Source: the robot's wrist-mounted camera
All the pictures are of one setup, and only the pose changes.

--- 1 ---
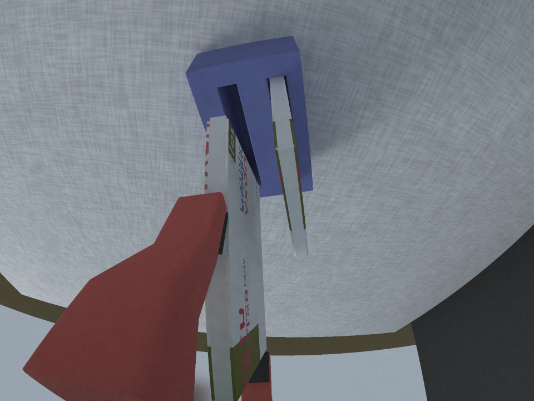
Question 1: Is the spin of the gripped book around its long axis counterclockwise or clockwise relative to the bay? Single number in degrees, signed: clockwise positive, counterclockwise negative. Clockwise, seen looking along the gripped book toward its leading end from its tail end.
2
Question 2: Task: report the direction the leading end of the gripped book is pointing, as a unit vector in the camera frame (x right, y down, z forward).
[-0.05, -0.96, 0.28]
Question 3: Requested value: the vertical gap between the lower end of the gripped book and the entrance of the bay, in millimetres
37

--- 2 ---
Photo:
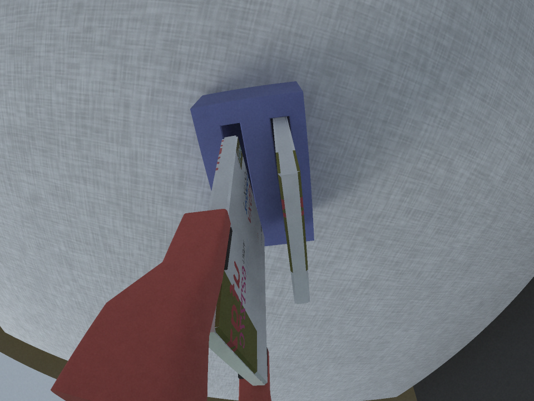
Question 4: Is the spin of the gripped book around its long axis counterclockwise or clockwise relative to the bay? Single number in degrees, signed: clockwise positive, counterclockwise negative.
-2
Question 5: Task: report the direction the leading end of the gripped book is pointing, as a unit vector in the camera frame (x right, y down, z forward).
[-0.03, -0.67, 0.74]
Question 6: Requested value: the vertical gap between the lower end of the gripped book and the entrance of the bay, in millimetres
11

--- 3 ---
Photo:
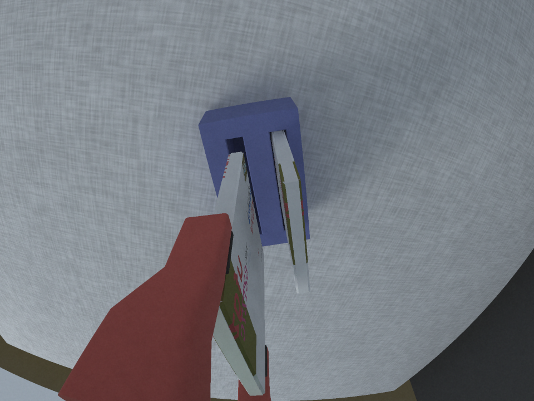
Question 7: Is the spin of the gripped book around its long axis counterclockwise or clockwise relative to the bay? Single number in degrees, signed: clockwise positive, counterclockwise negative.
0
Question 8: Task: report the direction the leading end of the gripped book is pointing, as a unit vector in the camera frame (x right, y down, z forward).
[-0.02, -0.55, 0.84]
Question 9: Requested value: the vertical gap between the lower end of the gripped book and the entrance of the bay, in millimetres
25

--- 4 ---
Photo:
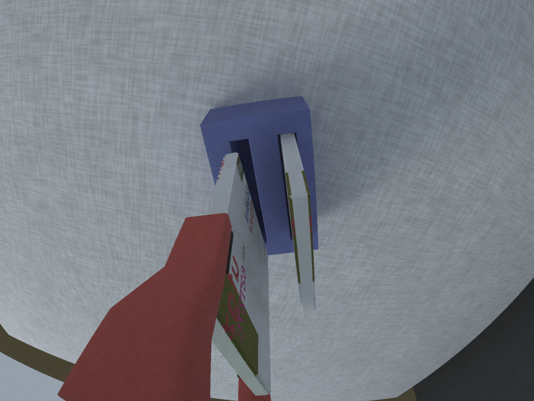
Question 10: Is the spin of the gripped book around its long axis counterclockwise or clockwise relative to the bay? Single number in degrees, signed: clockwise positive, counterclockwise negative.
-4
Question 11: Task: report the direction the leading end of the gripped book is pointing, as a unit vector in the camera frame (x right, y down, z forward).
[-0.02, -0.55, 0.84]
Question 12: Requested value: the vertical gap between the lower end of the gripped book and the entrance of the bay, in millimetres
12

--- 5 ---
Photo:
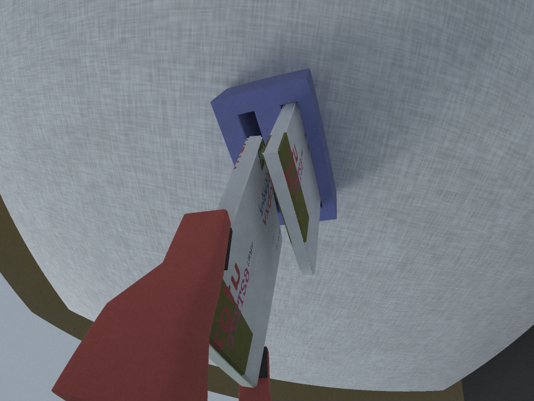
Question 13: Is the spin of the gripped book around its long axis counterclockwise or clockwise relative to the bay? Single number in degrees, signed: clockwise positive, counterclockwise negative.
8
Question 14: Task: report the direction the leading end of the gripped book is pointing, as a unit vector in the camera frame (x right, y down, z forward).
[0.15, -0.67, 0.73]
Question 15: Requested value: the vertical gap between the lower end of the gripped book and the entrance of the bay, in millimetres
31

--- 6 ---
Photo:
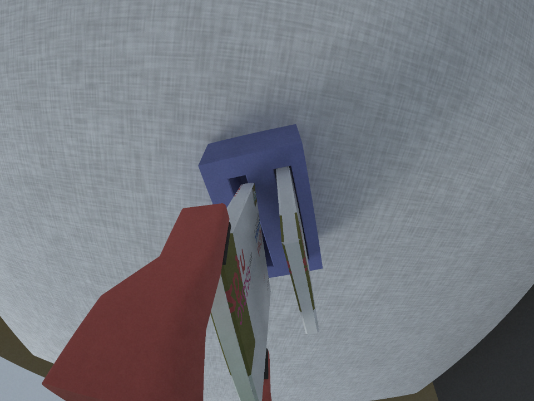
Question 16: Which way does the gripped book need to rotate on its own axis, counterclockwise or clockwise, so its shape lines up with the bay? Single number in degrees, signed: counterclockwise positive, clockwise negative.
5
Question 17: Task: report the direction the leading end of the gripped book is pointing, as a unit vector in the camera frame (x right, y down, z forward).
[0.05, -0.28, 0.96]
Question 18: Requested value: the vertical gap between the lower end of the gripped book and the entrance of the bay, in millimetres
11

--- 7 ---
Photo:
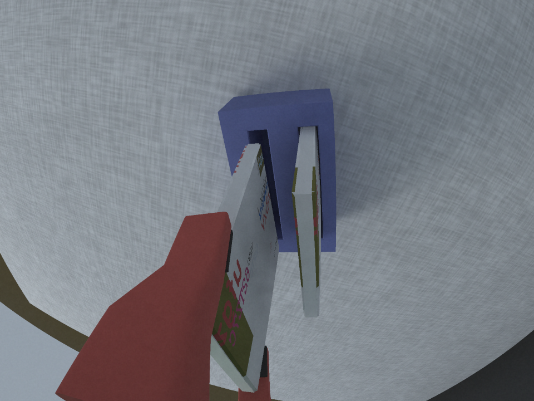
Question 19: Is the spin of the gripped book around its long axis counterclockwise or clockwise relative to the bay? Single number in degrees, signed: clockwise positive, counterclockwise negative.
0
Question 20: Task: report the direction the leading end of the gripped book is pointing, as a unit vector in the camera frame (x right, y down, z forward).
[0.13, -0.61, 0.78]
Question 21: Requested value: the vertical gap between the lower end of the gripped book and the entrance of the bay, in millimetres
9

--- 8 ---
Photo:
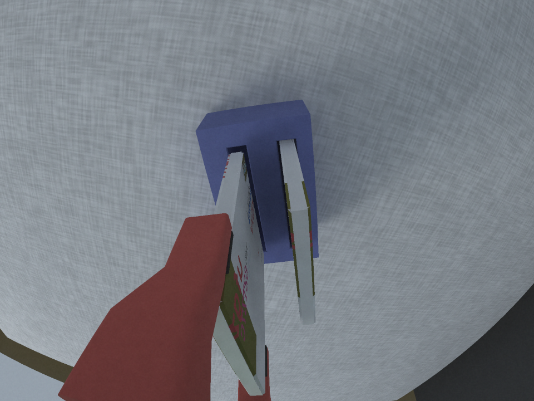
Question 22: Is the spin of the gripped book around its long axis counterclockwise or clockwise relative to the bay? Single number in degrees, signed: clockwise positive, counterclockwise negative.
0
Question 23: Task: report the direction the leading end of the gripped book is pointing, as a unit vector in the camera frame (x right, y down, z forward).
[-0.02, -0.55, 0.84]
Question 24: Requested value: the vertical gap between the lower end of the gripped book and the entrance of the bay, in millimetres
4
